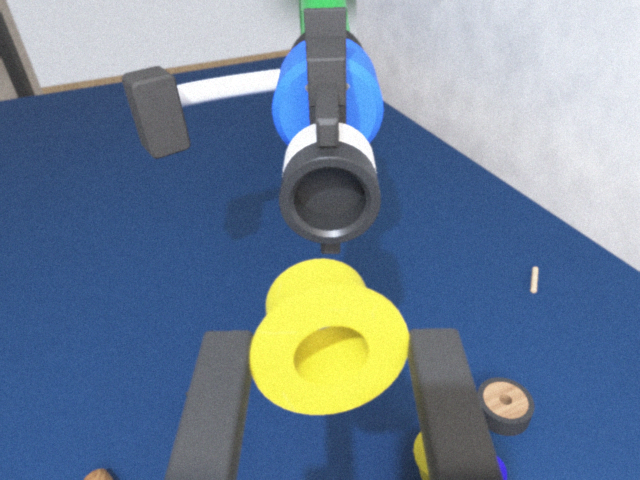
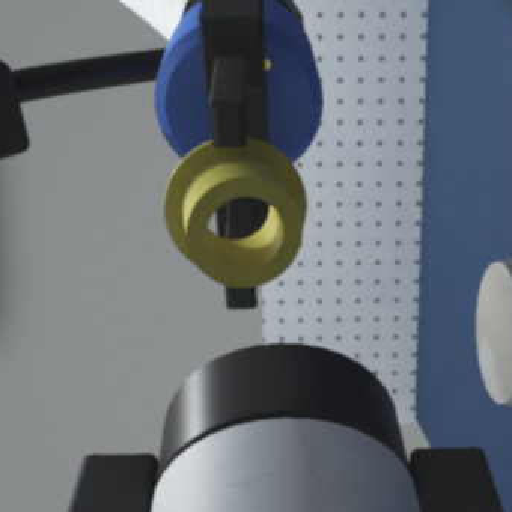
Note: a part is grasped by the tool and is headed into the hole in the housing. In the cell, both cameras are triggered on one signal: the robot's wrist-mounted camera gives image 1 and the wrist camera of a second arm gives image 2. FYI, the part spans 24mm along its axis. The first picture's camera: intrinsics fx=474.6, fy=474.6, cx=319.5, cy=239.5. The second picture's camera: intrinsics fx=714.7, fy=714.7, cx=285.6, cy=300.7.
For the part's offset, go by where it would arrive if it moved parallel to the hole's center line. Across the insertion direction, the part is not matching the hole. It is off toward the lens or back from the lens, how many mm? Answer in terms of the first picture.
Toward the lens, 6.7 mm.

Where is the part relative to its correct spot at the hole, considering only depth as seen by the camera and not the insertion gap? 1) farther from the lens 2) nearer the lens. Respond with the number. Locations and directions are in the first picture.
2

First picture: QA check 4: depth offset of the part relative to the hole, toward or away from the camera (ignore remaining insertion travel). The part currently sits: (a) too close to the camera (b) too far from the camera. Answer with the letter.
a

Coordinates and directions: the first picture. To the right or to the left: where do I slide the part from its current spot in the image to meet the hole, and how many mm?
To the right, 4.5 mm

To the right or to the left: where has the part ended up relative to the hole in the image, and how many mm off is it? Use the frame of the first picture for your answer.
To the left, 4.5 mm

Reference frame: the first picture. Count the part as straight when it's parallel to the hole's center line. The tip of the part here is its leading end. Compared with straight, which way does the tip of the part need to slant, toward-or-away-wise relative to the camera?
Toward the camera

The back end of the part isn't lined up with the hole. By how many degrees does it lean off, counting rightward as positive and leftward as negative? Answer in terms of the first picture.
+10°

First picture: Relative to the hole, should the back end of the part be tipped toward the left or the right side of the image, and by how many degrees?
Toward the left side, 10 degrees
